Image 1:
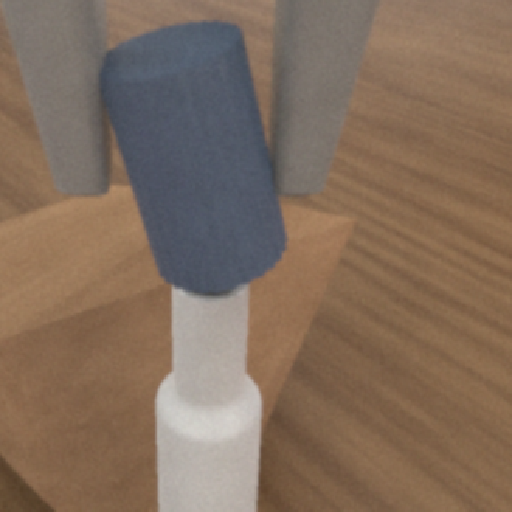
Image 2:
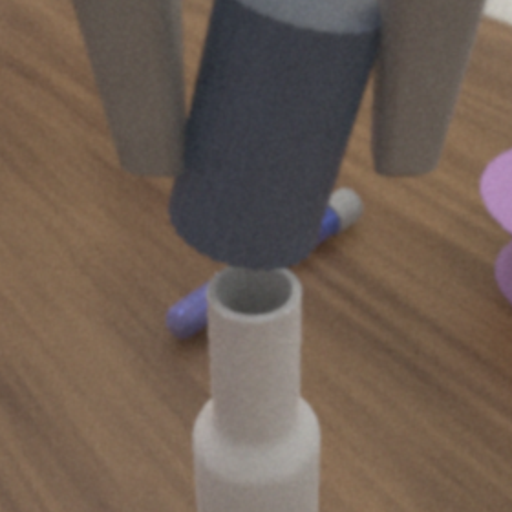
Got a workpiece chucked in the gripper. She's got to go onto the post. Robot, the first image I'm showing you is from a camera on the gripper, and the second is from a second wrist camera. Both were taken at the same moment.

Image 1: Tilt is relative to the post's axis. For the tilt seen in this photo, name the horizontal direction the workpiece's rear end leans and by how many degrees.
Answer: Left, 14°

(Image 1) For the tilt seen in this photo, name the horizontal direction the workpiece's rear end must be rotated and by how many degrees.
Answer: Right, 14°

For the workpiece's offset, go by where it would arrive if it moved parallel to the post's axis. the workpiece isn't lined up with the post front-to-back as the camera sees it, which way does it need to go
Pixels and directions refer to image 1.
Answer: back, away from the camera

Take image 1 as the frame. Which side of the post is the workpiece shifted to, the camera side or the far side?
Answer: The camera side, 3.5 mm.

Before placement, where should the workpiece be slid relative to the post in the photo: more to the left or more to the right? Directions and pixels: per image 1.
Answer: It should be slid more to the left.
